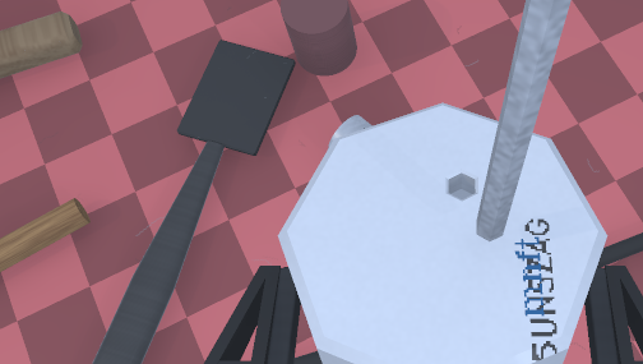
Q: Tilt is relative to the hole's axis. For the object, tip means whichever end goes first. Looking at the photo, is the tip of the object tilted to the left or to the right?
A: To the left.

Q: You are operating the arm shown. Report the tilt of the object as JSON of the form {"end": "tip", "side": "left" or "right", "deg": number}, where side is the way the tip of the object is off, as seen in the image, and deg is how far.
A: {"end": "tip", "side": "left", "deg": 4.1}

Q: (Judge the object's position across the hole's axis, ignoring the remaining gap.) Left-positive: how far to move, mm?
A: 3.3 mm

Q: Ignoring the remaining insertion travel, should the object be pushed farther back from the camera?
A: Yes.

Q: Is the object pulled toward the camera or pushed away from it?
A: pulled

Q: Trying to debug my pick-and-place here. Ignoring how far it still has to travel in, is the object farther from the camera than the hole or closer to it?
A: Closer
